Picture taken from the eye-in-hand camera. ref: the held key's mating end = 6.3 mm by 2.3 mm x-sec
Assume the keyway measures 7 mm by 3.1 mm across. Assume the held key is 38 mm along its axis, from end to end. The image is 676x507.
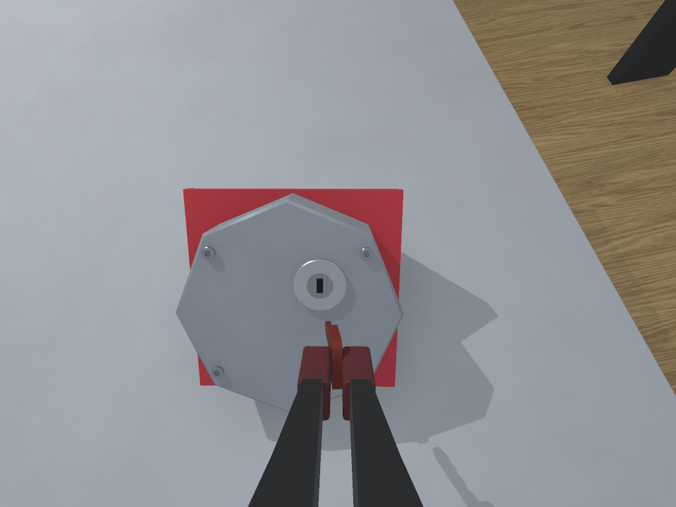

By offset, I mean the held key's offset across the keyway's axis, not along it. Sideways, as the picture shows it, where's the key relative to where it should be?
Too far right

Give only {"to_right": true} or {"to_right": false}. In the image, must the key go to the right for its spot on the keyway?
{"to_right": false}

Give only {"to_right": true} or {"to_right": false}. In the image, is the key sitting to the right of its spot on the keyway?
{"to_right": true}

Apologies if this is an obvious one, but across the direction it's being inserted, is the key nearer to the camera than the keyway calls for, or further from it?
further

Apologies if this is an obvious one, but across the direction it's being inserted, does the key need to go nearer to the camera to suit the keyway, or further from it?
nearer

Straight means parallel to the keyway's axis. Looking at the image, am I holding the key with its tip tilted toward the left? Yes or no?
Yes

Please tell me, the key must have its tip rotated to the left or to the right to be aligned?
To the right.
